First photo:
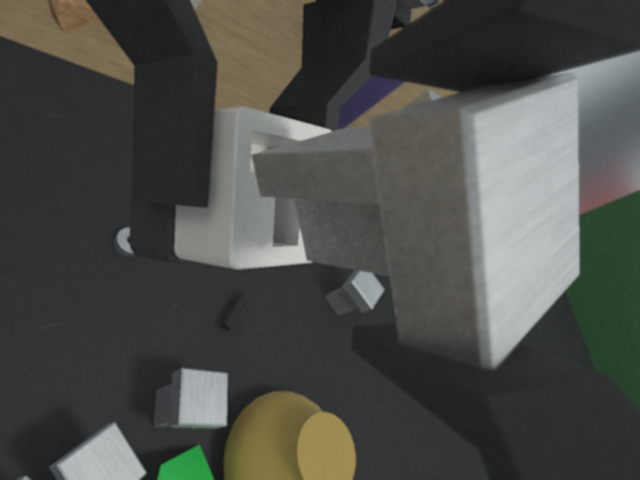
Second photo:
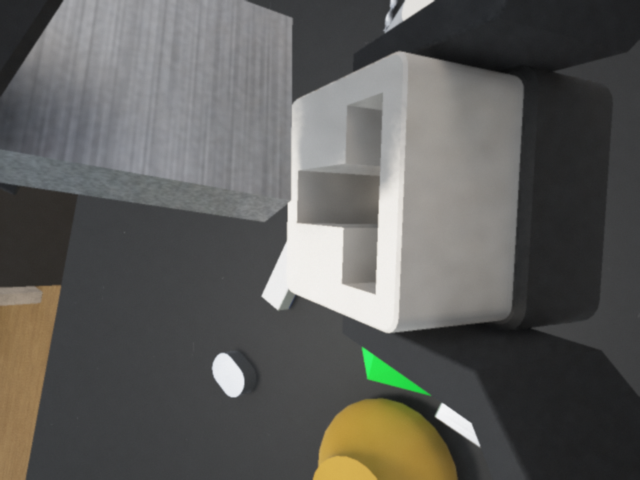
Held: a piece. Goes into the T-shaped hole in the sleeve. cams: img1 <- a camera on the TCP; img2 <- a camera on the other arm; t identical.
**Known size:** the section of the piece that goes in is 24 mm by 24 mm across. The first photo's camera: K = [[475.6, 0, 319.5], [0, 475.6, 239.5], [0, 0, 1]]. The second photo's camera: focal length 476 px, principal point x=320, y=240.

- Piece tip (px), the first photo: x=309, y=199
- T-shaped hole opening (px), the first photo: x=288, y=193
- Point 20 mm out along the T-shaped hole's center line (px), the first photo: x=361, y=196
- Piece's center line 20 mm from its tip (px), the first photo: x=387, y=203
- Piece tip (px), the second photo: x=255, y=147
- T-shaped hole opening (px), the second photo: x=331, y=196
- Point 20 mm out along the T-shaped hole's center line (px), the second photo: x=193, y=190
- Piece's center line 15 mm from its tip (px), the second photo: x=140, y=122
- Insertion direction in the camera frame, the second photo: [0.89, 0.00, 0.45]
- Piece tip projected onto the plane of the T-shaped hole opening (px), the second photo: x=328, y=154
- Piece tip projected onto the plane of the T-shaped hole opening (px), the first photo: x=269, y=197
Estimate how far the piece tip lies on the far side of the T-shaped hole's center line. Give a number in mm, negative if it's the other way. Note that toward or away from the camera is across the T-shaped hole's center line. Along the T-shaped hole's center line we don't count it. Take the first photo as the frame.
-6.2
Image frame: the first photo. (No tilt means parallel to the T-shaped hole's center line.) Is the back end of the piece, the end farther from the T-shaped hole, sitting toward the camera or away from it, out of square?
Toward the camera
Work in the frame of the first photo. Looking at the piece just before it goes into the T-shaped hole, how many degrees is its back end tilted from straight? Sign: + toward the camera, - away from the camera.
+7°
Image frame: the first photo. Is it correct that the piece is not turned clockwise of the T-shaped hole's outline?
Yes
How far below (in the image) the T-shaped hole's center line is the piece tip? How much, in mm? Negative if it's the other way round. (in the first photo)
1.2
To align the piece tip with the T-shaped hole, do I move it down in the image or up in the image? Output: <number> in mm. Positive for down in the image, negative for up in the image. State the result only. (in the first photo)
-1.2
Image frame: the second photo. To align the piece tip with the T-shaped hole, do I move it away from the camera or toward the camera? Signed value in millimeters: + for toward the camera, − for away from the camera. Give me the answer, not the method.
1.8
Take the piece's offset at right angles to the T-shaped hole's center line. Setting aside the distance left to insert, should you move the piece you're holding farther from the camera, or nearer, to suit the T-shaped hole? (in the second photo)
Nearer
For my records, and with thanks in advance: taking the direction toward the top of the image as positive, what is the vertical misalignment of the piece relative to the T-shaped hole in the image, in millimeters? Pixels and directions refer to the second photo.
+6.1 mm
